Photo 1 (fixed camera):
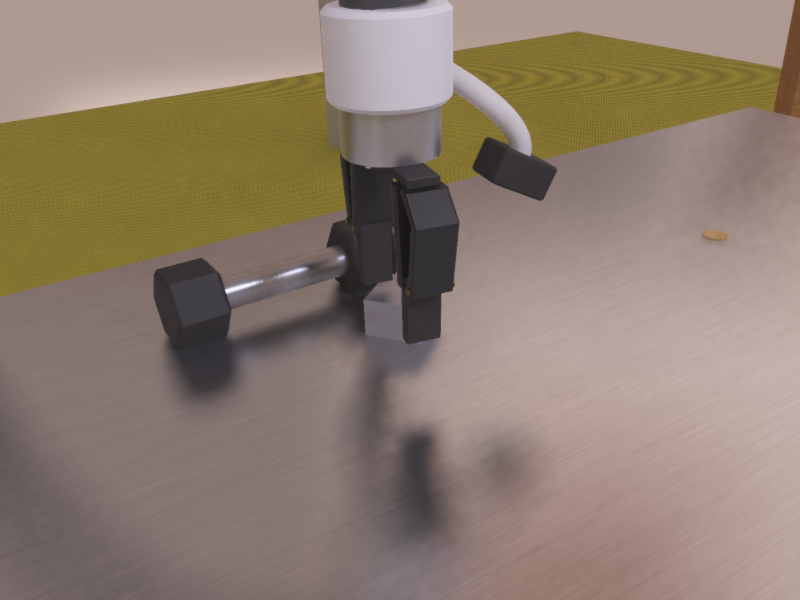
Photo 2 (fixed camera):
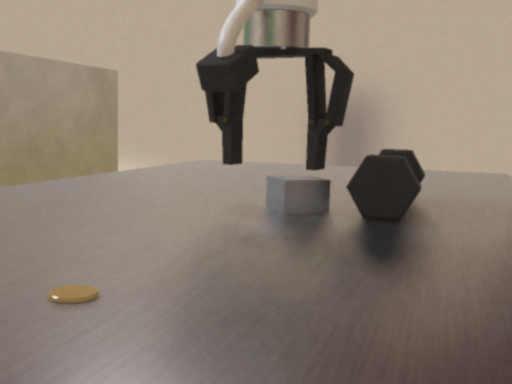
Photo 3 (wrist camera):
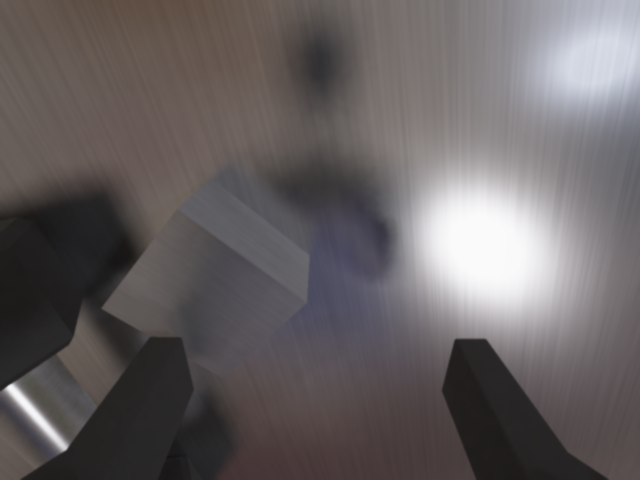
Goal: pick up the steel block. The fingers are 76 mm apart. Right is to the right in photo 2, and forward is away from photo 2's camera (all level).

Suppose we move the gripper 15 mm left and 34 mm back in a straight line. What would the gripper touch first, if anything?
Nothing
